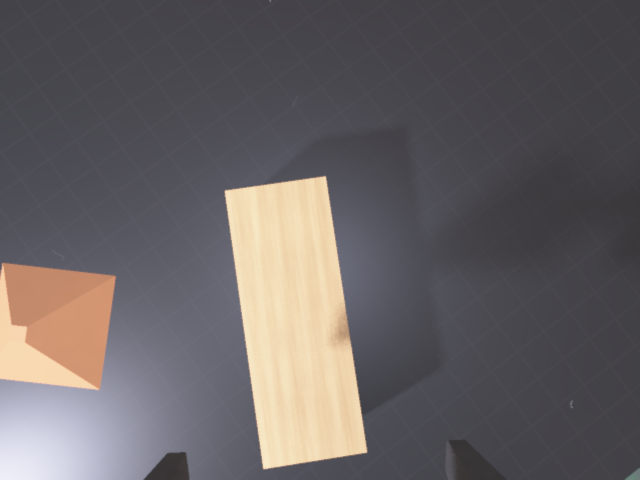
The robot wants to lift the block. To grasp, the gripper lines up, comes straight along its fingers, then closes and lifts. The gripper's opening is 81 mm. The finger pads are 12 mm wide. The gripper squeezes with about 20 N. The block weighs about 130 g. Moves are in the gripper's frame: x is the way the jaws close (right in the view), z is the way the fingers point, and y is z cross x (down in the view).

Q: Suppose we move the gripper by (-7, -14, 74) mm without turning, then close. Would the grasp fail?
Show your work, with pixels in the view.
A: Open fingertips: (208, 317) and (386, 311)
Their height above the table: 29 mm
Way in: clear.
The fingers overlap it by 17 mm from their tips.
Width at the pads: 45 mm
Once gripped, the pads press on it about 5° from head-on.
Weight: about 130 g
Center of mass: (296, 314)
The pads can hold that.
Answer: No

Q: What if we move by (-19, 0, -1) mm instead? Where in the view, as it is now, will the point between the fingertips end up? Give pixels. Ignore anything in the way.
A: (256, 464)

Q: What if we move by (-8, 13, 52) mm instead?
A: (297, 396)
